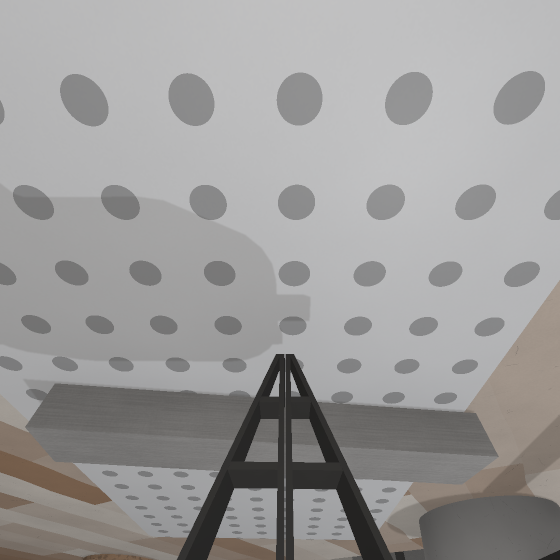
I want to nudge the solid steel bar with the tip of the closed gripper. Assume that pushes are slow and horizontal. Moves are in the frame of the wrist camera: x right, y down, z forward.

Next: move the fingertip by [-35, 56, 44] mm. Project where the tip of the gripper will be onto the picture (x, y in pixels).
[217, 442]

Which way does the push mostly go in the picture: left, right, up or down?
down

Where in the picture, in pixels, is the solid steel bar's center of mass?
[269, 436]

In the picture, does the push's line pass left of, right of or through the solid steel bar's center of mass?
Left of it

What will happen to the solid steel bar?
It slides, and turns counterclockwise by about 20° (seen from above).

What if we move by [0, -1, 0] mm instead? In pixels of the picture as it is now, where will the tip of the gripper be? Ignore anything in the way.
[285, 357]

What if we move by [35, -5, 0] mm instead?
[373, 347]
